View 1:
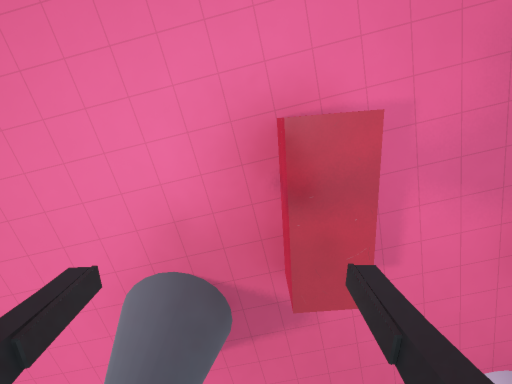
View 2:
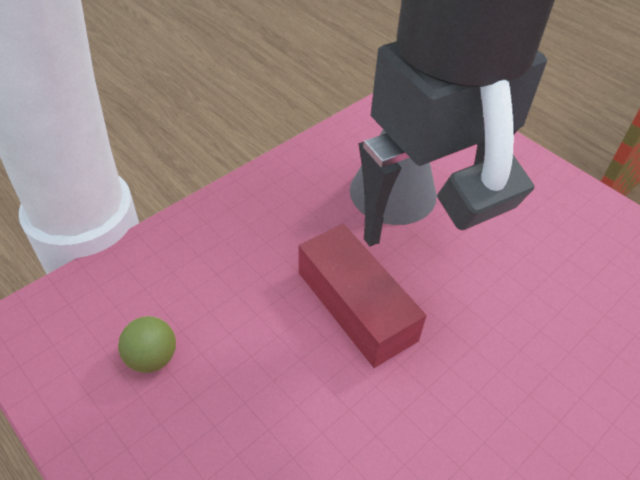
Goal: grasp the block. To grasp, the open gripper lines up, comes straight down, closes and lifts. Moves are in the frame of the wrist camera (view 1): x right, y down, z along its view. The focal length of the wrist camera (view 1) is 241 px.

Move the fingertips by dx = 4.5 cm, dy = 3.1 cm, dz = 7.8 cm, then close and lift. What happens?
It's held firmly, and lifts cleanly.
